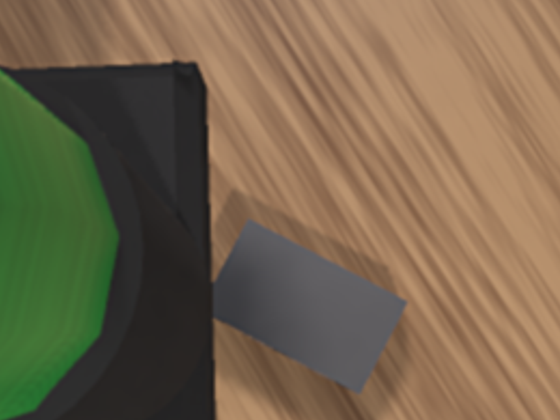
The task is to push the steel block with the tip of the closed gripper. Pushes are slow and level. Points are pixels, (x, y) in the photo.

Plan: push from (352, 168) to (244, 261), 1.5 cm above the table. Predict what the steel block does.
It slides, and turns counterclockwise by about 25° (seen from above).
